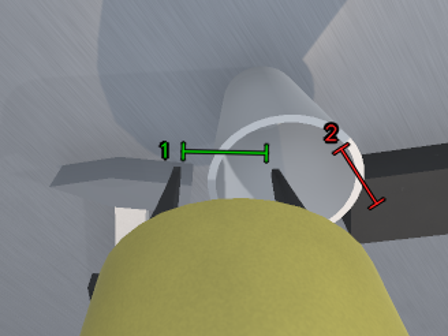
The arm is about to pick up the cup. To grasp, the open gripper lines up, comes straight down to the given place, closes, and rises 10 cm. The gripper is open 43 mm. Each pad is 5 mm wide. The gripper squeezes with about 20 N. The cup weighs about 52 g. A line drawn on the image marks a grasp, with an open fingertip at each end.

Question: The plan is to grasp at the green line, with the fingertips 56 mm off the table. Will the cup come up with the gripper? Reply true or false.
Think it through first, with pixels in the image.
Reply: Open fingertips: [183, 151] and [266, 153]
Way in: clear.
The fingers overlap it by 28 mm from their tips.
Width at the pads: 5 mm
Once gripped, the pads press on it about 10° from head-on.
Weight: about 52 g
Center of mass: [269, 131], 30 mm horizontally from the middle of where it's gripped
The pads can hold that.
Answer: true
